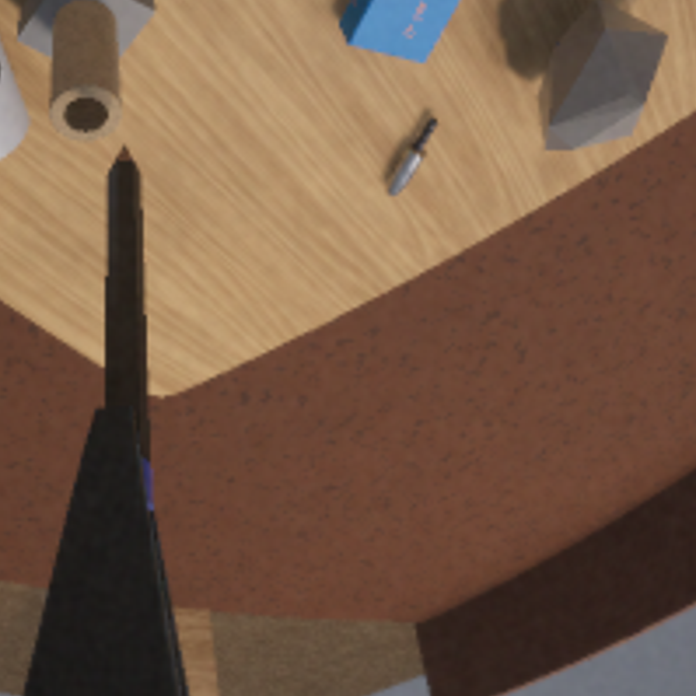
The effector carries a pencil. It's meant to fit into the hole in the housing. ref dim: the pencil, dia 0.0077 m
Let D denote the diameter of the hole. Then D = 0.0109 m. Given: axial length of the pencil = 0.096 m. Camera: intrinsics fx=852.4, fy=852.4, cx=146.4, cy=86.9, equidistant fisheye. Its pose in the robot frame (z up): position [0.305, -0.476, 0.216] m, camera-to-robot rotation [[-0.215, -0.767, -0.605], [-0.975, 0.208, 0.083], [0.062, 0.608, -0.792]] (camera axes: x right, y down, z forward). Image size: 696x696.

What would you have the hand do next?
Swing the pencil's back end 2° right and 5° to the far side, pivoting on its leading end. Move the pencil 9.0 mm left and 2.7 mm to the near side. Then slide it straight in.
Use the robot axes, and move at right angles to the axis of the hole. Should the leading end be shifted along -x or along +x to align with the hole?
+x
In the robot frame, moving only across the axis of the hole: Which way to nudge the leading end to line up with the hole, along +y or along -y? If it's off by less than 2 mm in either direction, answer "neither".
+y
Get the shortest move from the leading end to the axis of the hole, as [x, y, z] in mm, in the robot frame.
[4.6, 8.1, 0.0]
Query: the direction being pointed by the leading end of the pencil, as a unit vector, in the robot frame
[-0.09, -0.02, -1.00]
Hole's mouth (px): [85, 115]
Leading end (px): [124, 146]
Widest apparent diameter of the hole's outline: 45 px
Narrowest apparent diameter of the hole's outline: 34 px
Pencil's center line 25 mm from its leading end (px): [124, 216]
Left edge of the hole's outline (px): [63, 115]
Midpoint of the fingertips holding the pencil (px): [120, 426]
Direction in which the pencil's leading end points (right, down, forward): [-0.02, -0.54, 0.84]
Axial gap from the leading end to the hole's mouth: 8.9 mm
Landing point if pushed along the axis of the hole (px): [122, 122]
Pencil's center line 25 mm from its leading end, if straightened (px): [129, 222]
